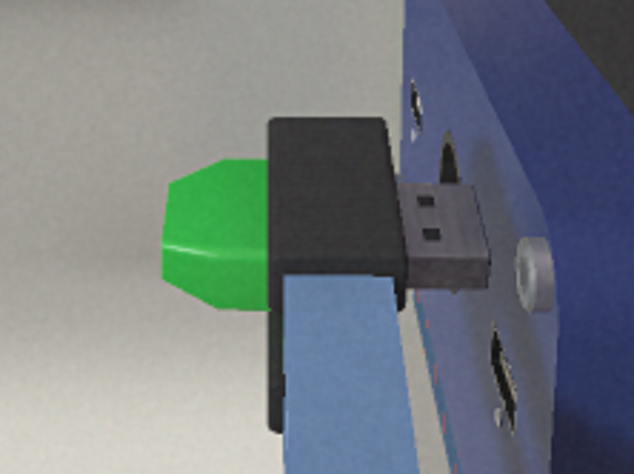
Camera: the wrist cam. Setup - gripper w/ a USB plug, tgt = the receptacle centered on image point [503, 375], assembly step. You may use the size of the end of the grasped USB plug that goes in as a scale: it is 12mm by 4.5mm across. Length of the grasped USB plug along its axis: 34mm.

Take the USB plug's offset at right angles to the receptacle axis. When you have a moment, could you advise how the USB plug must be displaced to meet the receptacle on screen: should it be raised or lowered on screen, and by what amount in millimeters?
Lowered, 14.4 mm
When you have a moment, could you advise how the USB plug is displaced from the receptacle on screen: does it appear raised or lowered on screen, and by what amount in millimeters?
Raised, 14.4 mm
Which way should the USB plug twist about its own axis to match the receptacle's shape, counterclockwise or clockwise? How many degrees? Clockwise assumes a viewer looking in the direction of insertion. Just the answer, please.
12° counterclockwise
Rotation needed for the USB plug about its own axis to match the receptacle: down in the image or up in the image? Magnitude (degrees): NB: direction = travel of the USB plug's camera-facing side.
12° up
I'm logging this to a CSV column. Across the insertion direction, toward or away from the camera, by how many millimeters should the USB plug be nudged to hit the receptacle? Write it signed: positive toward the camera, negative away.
-9.2
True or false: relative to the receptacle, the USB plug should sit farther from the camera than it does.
True
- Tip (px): (480,235)
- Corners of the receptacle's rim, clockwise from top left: (493,321), (516,390), (514,434), (491,361)
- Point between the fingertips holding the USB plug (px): (324,200)
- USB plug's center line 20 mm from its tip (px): (294,232)
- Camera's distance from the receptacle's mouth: 14.1 cm
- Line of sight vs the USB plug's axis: 80°
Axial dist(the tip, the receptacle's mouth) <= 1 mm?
No
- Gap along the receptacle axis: 3.2 mm
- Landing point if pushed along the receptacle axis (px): (510,235)
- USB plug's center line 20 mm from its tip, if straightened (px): (294,235)
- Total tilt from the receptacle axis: 1°
